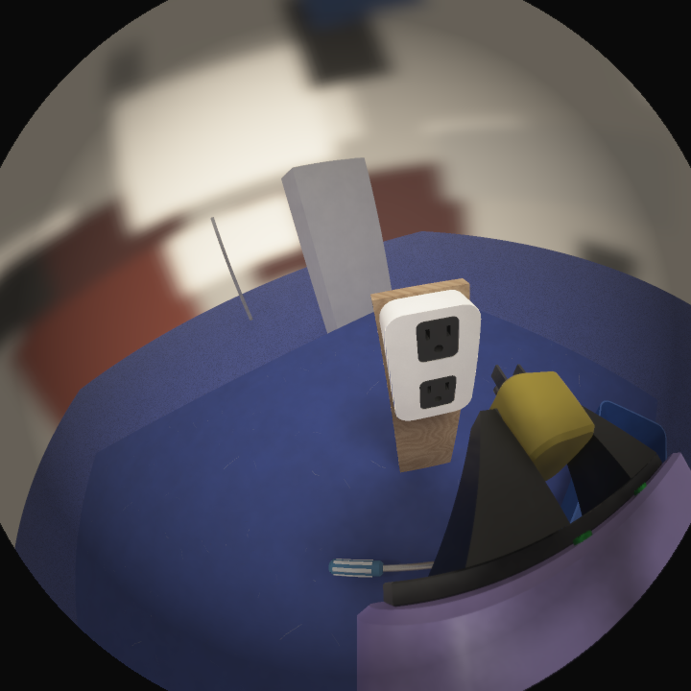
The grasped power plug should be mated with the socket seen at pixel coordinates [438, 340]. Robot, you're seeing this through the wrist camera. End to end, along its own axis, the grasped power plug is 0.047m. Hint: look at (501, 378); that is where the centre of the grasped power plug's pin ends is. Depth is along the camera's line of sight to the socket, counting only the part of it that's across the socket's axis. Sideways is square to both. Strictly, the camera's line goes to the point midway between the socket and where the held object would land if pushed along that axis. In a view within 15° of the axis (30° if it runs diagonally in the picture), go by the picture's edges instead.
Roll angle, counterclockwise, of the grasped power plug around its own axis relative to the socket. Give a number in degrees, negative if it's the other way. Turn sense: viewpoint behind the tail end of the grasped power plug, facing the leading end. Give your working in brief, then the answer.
Across its leading end, its midline runs from (495, 391) to (507, 364)
Matched to the socket, that would run from (498, 391) to (504, 364)
So it's rolled about 12° clockwise
Answer: -12

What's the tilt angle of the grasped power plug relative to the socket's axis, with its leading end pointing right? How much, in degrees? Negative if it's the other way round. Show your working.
Leading end at (501, 378)
30 mm back along its center line: (530, 429)
If it were straight, that would be at (532, 428)
The difference has a component of 2.0 px left
At about 2.55 px/mm, that's 2.0 / 2.55 = 0.8 mm
Its tail end leans asin(0.8 / 30) = 2° that way, so its leading end points right
Answer: 2
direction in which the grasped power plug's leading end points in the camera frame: [0.04, -0.55, 0.83]
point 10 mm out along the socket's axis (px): (444, 350)
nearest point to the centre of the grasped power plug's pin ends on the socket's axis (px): (465, 390)
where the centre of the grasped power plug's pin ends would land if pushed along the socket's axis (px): (467, 332)
